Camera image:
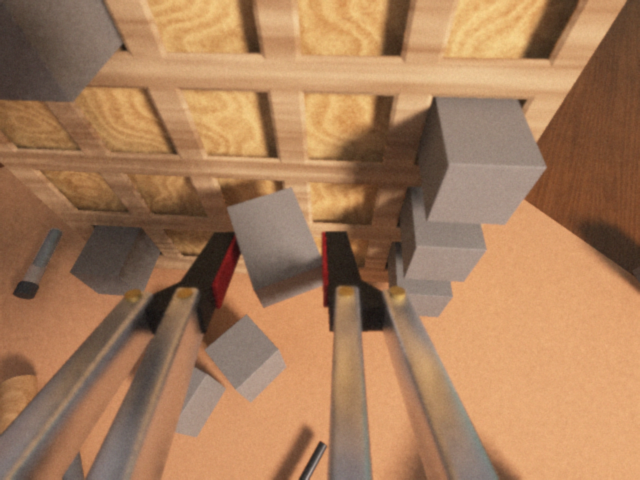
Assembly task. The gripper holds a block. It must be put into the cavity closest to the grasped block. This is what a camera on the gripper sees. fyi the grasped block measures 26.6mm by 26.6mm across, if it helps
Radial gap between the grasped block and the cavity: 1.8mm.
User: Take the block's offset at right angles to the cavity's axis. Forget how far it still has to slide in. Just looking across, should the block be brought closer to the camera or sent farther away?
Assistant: farther away

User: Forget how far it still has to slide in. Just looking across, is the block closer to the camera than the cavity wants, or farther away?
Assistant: closer

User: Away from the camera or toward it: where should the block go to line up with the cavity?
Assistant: Away from it

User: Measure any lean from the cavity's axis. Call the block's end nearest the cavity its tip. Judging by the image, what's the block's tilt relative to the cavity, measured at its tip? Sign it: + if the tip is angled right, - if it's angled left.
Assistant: -28.0°

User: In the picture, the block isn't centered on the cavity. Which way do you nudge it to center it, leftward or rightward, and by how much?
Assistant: Leftward, 5.2 mm

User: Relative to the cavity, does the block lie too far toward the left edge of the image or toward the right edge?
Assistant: It lies too far toward the right edge.

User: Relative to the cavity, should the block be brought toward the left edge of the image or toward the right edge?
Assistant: It should be brought toward the left edge.
